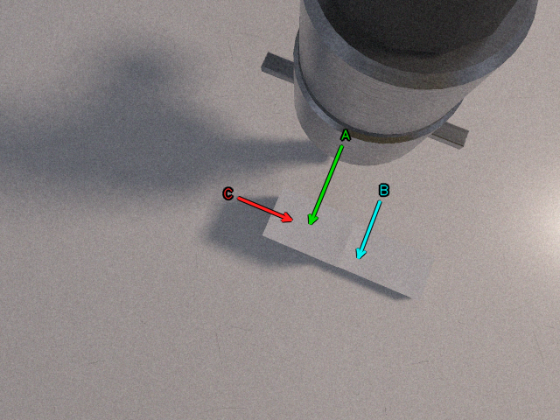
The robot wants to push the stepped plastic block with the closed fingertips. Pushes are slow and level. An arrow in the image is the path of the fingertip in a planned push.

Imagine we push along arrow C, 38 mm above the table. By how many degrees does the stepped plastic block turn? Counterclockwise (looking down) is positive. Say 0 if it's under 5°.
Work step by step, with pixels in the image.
The push goes from [238, 198] to [290, 219].
In the image, it goes mostly right.
The center of mass is at [330, 237].
The push's line passes through the center of mass.
Pushing right, through the center of mass, slides it with almost no turn.
Answer: 0
